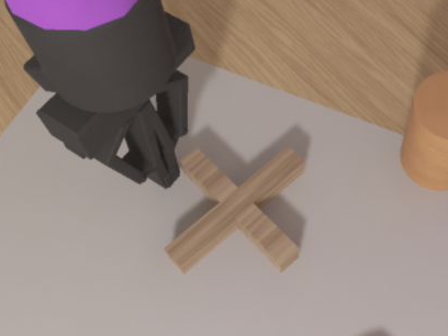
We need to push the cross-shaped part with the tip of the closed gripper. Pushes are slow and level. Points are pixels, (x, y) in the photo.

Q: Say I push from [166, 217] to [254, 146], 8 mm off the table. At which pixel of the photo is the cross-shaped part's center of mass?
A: [237, 208]

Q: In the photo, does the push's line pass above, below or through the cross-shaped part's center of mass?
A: Above it

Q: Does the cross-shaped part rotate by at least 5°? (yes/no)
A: yes
